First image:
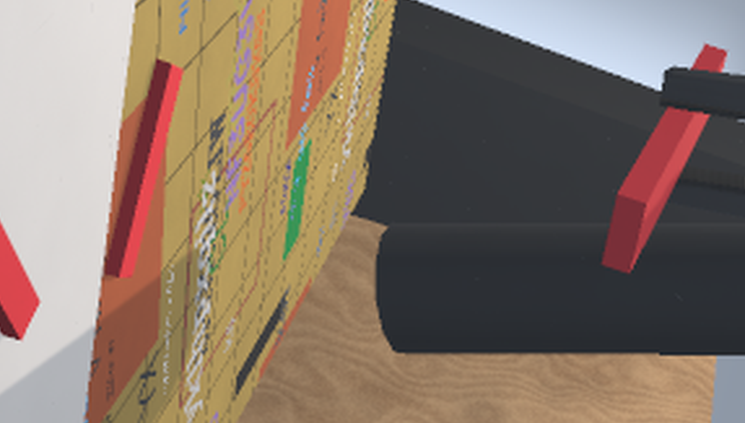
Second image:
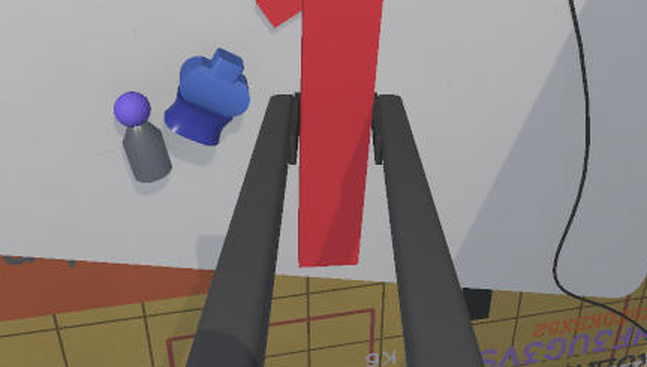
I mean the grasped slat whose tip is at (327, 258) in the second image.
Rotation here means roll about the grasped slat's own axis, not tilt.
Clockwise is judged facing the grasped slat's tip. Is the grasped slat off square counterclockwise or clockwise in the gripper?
Clockwise
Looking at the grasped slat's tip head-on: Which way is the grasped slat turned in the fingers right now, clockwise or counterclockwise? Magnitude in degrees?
Clockwise, 6°
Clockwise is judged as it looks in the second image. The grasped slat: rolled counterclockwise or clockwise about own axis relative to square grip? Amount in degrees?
Counterclockwise, 6°
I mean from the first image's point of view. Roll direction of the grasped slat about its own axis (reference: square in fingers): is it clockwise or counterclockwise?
Clockwise
